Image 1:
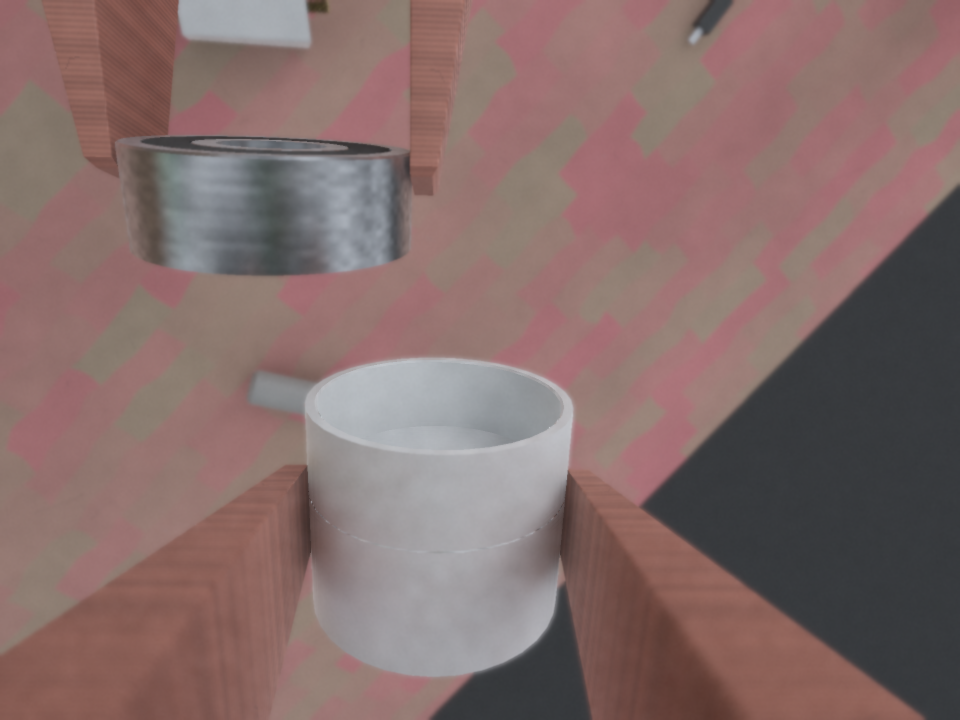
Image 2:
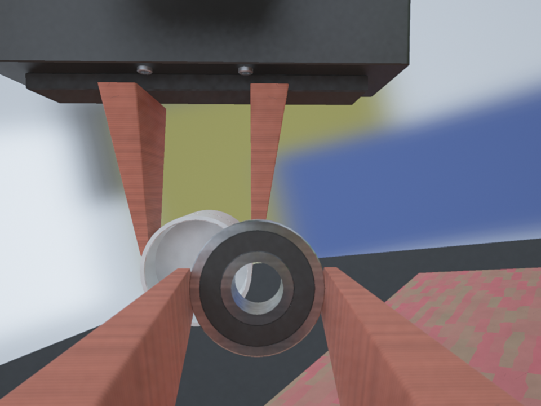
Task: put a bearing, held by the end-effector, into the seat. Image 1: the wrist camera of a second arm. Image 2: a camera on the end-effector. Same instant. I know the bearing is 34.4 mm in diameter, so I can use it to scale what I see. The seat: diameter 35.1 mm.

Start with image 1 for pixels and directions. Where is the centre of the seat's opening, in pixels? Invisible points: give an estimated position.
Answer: (440, 396)

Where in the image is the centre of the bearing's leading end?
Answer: (278, 243)

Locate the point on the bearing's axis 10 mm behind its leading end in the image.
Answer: (273, 162)

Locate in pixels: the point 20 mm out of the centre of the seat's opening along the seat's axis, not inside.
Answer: (444, 259)

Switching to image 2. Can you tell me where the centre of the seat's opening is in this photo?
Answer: (195, 271)

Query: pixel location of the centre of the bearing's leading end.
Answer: (258, 279)

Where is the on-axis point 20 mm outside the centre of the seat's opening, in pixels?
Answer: (183, 287)

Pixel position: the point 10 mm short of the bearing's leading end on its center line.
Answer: (257, 286)

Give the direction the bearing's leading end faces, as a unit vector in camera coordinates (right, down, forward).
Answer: [0.00, 0.02, 1.00]

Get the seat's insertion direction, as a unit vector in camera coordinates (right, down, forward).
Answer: [-0.02, -0.05, 1.00]

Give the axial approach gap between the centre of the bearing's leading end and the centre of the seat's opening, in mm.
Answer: 21.8

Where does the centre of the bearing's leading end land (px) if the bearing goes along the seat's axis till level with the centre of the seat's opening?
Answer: (258, 263)

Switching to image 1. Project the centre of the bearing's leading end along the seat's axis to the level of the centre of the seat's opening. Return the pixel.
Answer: (286, 400)

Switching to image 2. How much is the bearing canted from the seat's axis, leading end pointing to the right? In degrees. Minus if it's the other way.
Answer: 1

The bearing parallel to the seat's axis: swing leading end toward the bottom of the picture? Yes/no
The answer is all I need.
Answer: No

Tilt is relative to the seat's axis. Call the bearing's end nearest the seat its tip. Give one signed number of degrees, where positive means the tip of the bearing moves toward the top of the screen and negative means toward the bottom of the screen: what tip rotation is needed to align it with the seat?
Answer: 4

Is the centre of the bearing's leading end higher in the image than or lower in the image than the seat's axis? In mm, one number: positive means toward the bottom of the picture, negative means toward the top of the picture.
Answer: -2.6

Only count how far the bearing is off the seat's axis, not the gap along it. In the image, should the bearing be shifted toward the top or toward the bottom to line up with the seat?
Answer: Toward the bottom

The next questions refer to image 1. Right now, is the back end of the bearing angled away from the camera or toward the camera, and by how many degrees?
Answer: Toward the camera, 4 degrees

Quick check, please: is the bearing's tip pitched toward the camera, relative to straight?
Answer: No

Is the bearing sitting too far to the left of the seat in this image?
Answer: Yes

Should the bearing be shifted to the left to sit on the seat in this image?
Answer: No
